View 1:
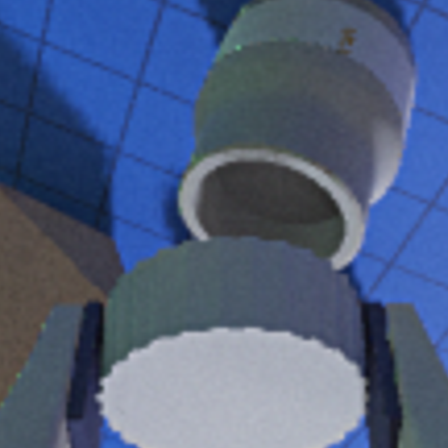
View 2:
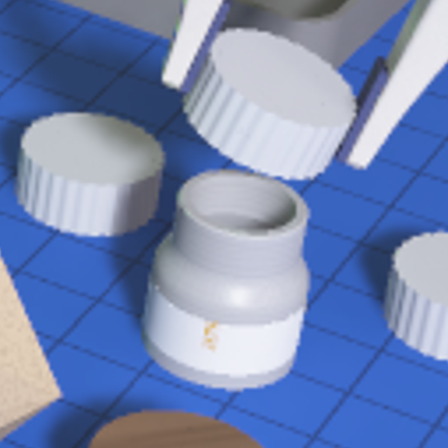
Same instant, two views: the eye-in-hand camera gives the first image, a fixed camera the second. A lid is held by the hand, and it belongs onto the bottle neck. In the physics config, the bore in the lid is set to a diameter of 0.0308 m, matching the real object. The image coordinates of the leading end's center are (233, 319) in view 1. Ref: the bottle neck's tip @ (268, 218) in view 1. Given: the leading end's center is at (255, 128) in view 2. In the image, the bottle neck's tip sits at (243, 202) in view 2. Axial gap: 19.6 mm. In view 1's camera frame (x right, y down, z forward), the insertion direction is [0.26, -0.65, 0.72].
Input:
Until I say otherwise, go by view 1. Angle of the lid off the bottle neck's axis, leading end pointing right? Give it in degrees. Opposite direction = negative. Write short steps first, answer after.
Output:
Leading end at (233, 319)
10 mm back along its center line: (234, 378)
If it were straight, that would be at (213, 376)
The difference has a component of 20.3 px right
At about 7.5 px/mm, that's 20.3 / 7.5 = 2.7 mm
Its tail end leans asin(2.7 / 10) = 16° that way, so its leading end points left
So: -16
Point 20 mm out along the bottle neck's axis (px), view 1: (234, 319)
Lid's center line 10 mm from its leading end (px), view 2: (275, 93)
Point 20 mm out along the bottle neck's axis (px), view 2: (257, 126)
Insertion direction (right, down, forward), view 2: [-0.07, 0.86, 0.51]
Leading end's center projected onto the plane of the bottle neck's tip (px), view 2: (242, 203)
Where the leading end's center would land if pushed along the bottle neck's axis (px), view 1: (267, 220)
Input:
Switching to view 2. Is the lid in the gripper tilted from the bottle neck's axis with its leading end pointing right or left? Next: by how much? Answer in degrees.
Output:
16° left
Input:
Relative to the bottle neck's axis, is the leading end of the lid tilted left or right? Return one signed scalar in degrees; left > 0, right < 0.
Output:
16
